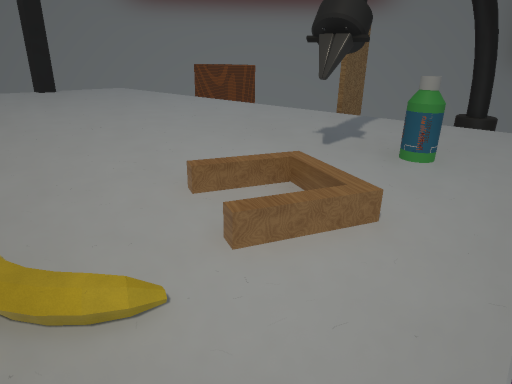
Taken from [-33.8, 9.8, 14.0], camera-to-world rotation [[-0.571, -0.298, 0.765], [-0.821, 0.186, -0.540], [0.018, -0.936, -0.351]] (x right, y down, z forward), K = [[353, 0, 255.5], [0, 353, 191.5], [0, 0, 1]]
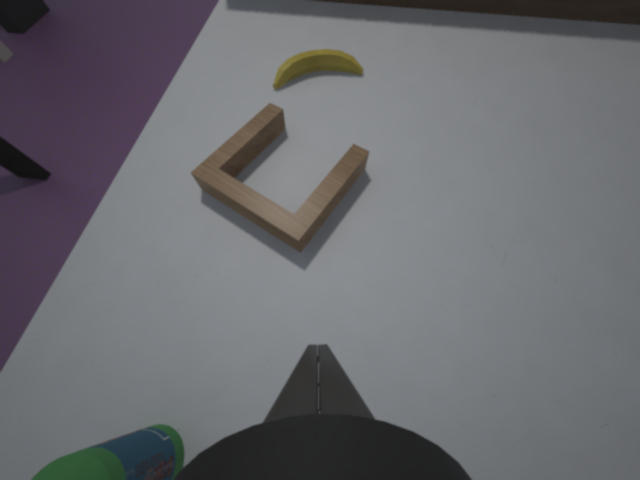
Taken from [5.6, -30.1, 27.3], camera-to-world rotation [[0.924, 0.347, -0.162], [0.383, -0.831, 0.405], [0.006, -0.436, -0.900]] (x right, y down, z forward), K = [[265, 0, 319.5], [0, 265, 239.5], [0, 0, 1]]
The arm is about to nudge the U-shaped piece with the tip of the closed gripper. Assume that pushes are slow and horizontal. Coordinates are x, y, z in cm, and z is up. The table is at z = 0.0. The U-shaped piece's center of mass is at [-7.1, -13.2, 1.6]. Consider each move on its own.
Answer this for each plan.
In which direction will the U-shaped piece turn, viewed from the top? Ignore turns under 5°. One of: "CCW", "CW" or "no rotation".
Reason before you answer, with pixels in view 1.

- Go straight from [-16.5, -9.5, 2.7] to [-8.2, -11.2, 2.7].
Center of mass: [288, 186]
Path: [329, 215] to [280, 182]
Looking along the push, its line passes 1.7 cm left of the center of mass.
Pushing on the left turns it clockwise.
Answer: CW

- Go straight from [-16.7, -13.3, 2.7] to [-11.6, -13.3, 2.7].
Center of mass: [288, 186]
Path: [363, 206] to [320, 188]
Looking along the push, its line passes 0.2 cm right of the center of mass.
That leaves almost no lever to turn it.
Answer: no rotation

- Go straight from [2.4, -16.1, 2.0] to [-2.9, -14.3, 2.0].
Center of mass: [288, 186]
Path: [259, 158] to [272, 171]
Looking along the push, its line passes 0.3 cm right of the center of mass.
That leaves almost no lever to turn it.
Answer: no rotation

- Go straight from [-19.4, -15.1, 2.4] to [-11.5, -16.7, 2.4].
Center of mass: [288, 186]
Path: [403, 215] to [343, 184]
Looking along the push, its line passes 4.3 cm right of the center of mass.
Pushing on the right turns it counterclockwise.
Answer: CCW

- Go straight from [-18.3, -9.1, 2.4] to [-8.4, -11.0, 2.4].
Center of mass: [288, 186]
Path: [343, 228] to [279, 185]
Looking along the push, its line passes 1.9 cm left of the center of mass.
Pushing on the left turns it clockwise.
Answer: CW

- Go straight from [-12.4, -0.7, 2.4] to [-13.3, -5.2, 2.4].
Center of mass: [288, 186]
Path: [203, 226] to [260, 217]
Looking along the push, its line passes 7.6 cm right of the center of mass.
Pushing on the right turns it counterclockwise.
Answer: CCW
